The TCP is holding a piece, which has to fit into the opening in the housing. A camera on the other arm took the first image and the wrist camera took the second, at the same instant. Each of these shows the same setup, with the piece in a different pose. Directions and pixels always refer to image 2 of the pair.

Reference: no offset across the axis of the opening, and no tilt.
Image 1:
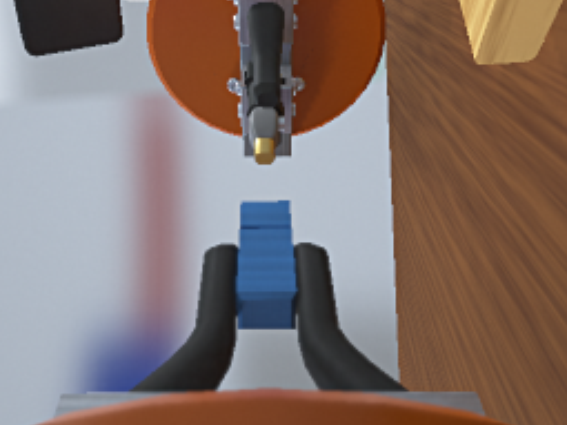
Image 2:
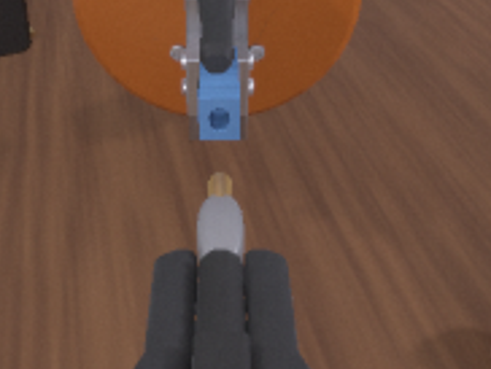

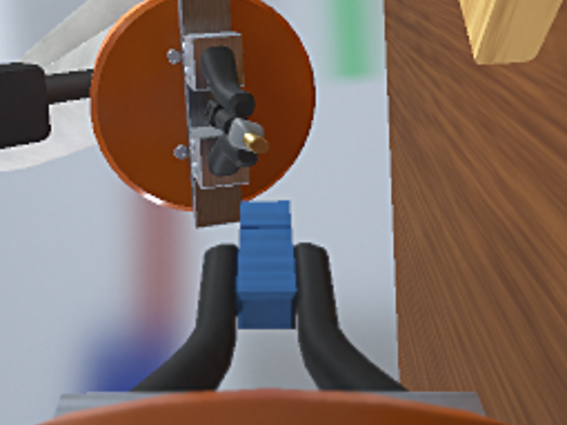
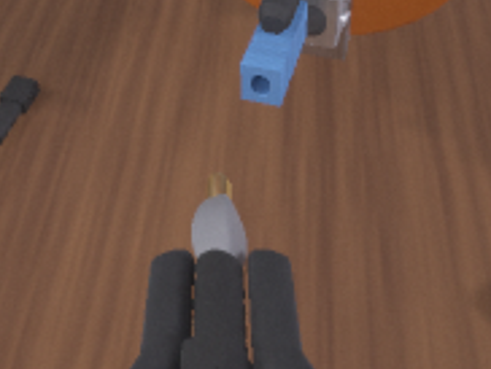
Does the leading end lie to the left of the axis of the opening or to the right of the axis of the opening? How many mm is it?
Left, 0.4 mm
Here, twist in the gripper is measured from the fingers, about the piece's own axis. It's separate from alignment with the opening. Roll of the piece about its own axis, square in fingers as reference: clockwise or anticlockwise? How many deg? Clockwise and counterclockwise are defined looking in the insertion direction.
Anticlockwise, 22.0°
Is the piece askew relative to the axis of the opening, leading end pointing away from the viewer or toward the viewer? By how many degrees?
Away, 20.3°
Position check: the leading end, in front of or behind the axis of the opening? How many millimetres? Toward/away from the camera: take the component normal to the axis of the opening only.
In front, 1.1 mm
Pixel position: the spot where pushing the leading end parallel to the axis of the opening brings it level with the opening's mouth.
(260,81)

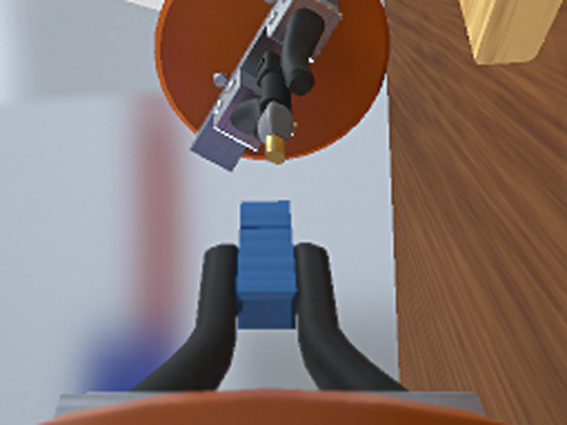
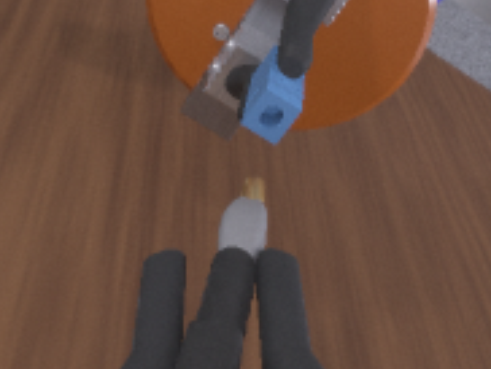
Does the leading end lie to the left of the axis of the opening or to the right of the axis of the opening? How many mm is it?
Left, 1.0 mm
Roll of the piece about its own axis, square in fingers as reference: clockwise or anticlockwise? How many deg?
Clockwise, 3.3°
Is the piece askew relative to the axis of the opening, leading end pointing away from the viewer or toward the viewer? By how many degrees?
Toward, 0.8°
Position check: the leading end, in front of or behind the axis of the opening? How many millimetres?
Behind, 2.3 mm
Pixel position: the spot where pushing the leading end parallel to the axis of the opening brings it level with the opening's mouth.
(264,126)

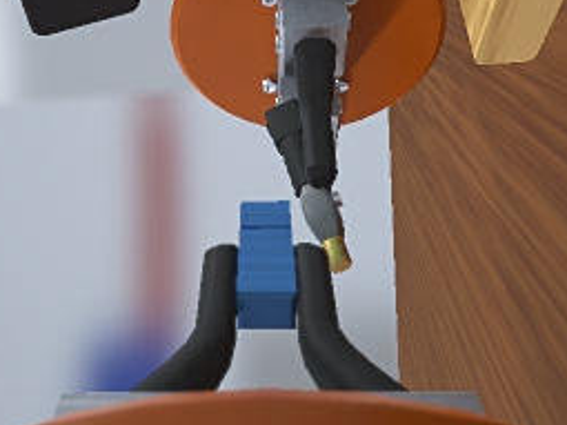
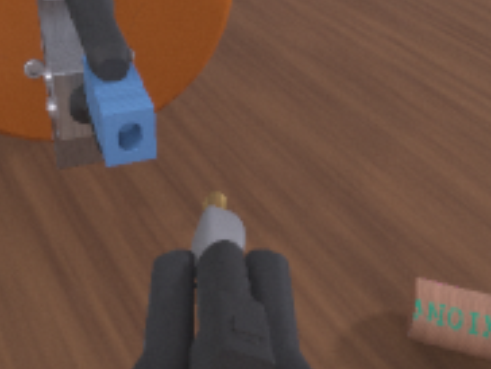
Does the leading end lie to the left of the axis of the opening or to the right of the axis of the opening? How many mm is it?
Right, 7.9 mm
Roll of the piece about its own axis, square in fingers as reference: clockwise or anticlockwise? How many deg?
Clockwise, 20.6°
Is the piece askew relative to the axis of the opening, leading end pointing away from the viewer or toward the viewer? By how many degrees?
Away, 16.6°
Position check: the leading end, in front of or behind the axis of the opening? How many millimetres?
Behind, 19.0 mm
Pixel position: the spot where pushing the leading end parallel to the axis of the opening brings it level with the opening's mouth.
(212,201)
